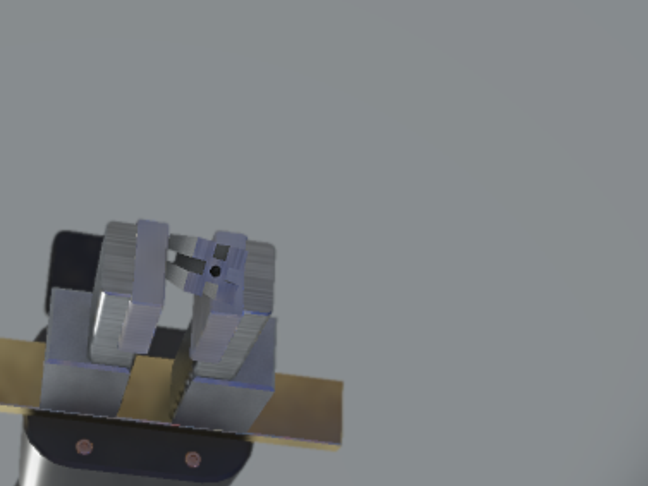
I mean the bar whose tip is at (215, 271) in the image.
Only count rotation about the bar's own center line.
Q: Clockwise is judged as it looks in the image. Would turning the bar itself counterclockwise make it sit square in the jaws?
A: yes
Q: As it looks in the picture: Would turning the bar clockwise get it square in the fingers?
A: no
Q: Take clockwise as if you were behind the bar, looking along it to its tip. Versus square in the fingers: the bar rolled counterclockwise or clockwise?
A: counterclockwise
